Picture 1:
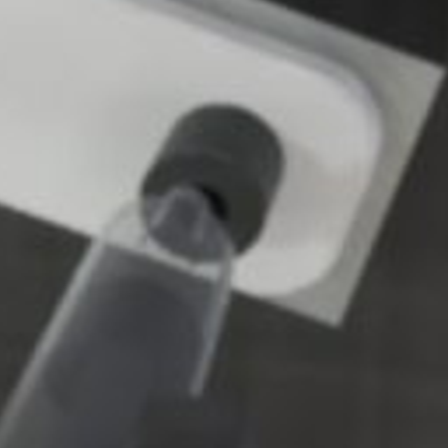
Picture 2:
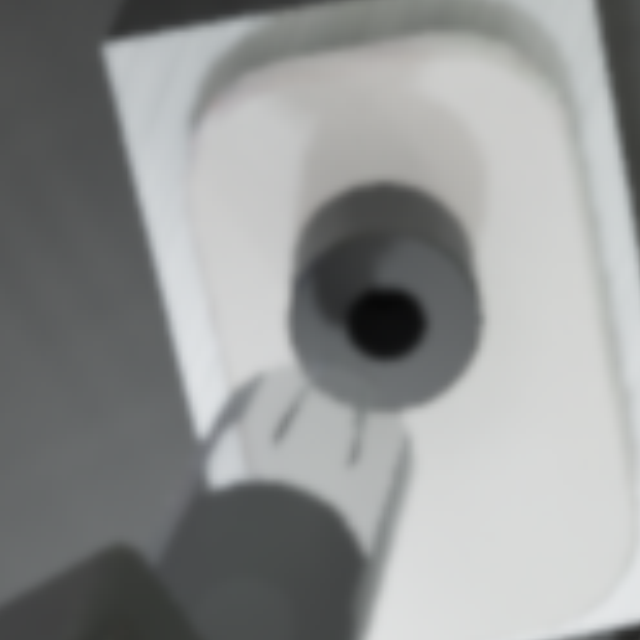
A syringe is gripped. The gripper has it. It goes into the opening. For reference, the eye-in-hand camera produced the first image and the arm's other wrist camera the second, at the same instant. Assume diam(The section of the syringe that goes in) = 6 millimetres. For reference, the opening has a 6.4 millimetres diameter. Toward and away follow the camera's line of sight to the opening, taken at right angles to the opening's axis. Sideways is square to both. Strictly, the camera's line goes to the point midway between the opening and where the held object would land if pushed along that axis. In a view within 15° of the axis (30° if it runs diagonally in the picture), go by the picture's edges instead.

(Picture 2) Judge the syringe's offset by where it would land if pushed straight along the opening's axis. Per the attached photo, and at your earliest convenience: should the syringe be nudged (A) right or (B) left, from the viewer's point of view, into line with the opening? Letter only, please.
A
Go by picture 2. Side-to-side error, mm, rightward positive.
-3.4 mm
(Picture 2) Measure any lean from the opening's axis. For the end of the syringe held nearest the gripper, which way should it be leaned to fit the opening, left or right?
right
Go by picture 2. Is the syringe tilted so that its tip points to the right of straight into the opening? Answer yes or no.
yes
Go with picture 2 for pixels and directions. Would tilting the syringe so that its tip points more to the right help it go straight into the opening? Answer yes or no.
no
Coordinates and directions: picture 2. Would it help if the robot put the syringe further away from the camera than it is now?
No
